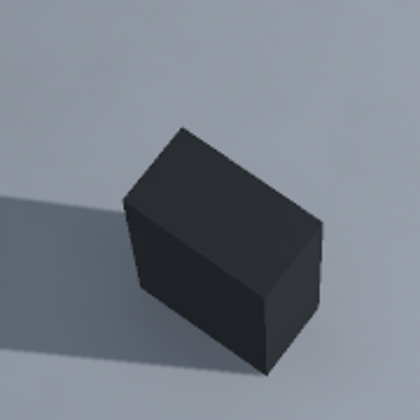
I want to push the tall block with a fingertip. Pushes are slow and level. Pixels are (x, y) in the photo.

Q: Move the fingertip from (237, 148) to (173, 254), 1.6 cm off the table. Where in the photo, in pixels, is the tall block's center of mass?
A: (226, 257)

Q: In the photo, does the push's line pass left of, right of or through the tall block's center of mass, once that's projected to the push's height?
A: Left of it

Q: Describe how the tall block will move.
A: It slides, and turns counterclockwise by about 35° (seen from above).
